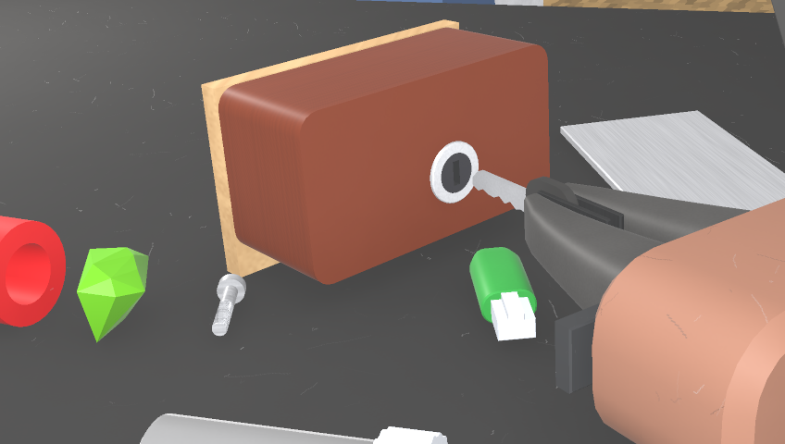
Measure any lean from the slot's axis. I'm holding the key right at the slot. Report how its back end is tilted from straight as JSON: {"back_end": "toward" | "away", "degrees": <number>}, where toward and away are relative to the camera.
{"back_end": "toward", "degrees": 6}
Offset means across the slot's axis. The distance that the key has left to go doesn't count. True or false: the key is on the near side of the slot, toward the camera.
True
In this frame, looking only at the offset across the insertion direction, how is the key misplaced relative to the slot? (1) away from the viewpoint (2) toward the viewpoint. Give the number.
2
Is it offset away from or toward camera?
Toward
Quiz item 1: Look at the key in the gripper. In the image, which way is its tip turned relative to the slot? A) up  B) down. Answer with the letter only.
A
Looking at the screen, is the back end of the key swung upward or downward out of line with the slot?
downward
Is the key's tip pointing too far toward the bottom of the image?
No
